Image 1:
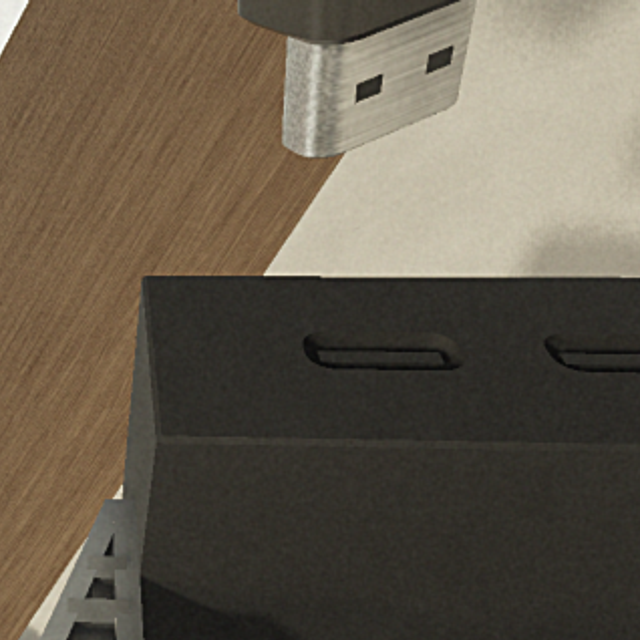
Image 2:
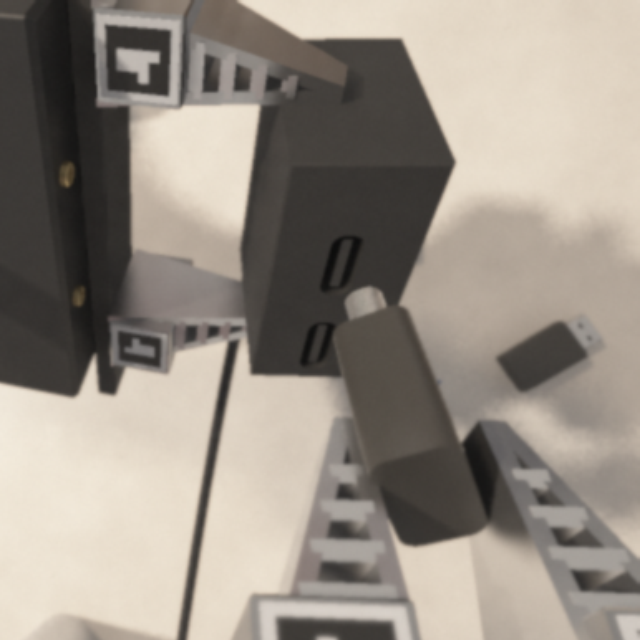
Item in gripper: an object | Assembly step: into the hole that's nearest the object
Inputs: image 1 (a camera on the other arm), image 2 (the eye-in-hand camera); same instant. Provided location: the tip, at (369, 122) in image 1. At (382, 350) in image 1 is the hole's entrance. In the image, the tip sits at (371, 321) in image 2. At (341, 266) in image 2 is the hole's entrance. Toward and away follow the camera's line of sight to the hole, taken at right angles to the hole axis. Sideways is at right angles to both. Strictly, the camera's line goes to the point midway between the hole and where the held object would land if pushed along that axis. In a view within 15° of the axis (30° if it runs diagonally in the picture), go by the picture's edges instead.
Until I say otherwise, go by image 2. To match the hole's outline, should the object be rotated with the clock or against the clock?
with

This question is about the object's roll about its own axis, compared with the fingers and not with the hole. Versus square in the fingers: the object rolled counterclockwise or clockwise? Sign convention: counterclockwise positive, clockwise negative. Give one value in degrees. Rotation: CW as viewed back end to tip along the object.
28

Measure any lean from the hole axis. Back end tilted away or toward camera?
toward

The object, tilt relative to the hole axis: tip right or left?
Left

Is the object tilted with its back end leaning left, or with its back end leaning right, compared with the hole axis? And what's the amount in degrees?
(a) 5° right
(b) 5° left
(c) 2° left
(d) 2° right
d

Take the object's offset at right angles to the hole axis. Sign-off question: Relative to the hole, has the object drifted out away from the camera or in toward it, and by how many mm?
In toward the camera, 6.6 mm

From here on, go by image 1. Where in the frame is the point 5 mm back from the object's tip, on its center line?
(377, 58)

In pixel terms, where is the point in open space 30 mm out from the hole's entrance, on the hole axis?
(497, 21)

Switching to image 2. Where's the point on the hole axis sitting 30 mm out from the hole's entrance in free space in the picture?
(366, 381)

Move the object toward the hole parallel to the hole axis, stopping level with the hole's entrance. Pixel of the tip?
(351, 237)

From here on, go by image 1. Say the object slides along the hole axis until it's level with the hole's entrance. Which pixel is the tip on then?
(307, 347)

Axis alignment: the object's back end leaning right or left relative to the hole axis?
Left

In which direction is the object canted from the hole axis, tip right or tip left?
Right
